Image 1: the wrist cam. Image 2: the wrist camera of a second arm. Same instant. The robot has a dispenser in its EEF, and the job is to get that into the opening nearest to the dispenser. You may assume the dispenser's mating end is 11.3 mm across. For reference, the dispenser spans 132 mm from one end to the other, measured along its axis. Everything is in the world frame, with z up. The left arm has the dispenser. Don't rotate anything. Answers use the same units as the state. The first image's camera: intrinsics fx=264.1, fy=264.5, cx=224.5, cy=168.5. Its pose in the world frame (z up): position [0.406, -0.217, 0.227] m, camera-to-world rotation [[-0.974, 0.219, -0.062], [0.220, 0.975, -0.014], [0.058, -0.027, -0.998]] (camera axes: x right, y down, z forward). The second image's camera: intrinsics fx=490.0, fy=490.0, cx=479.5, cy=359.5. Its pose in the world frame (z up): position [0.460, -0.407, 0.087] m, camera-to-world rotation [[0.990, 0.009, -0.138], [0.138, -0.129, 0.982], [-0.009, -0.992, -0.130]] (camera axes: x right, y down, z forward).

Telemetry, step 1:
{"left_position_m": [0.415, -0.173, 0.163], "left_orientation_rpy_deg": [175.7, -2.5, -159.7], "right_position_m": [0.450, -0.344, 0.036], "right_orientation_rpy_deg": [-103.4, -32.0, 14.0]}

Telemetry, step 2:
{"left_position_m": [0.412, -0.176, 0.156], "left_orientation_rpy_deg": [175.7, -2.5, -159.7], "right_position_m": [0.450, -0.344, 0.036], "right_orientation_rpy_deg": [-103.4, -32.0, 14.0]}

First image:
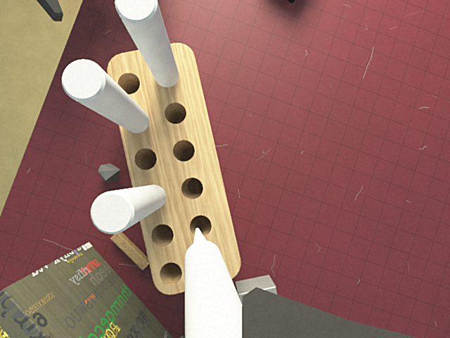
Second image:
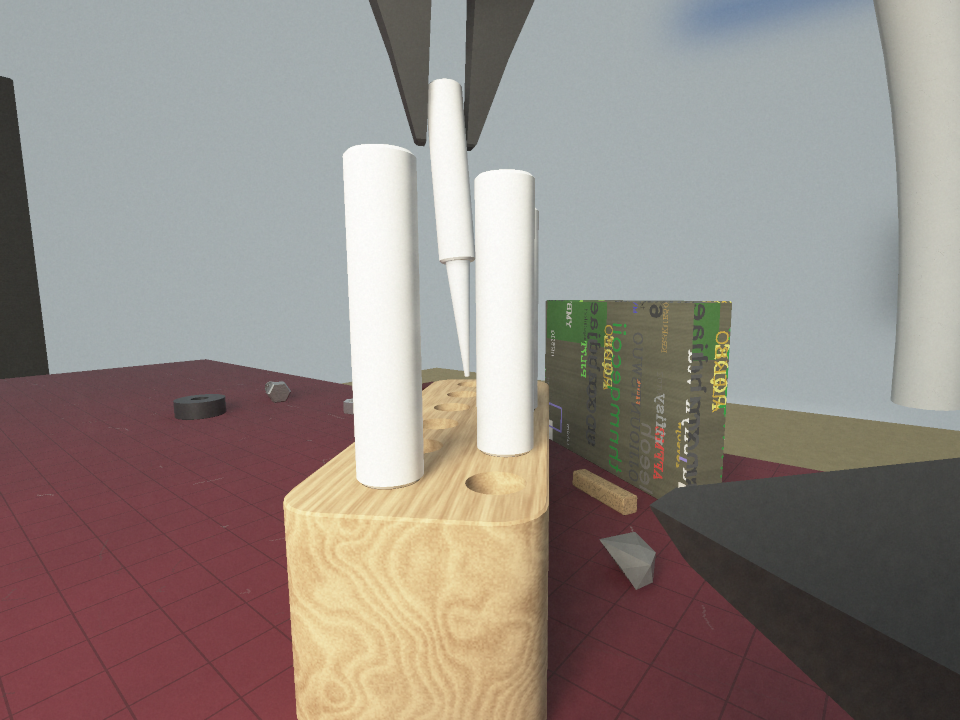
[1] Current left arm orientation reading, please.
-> [175.7, -2.5, -159.7]
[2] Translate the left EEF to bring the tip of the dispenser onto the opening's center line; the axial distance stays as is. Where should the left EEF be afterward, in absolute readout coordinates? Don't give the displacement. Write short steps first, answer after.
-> Now at [0.412, -0.176, 0.156]
Move by [-0.002, 0.000, 0.000]
x: 0.412 - 0.002 = 0.410
y: -0.176 + 0.000 = -0.176
z: 0.156 + 0.000 = 0.156
=> [0.410, -0.176, 0.156]
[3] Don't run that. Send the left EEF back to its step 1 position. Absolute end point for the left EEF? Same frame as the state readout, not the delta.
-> [0.415, -0.173, 0.163]
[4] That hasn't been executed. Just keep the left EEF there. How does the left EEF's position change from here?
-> [0.000, 0.000, 0.000]
